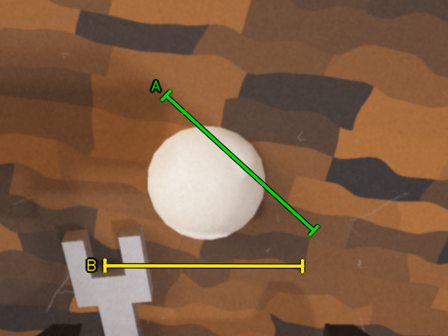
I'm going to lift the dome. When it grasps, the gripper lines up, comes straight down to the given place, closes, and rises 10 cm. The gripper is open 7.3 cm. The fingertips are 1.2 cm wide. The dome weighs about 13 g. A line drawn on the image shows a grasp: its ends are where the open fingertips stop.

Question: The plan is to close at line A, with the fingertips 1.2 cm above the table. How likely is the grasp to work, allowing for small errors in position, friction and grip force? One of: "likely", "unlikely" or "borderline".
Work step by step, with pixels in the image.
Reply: Open fingertips: (166, 95) and (313, 230)
Way in: clear.
The fingers overlap it by 0.7 cm from their tips.
They meet a corner or a slope.
That's too steep for friction to hold.
Answer: unlikely
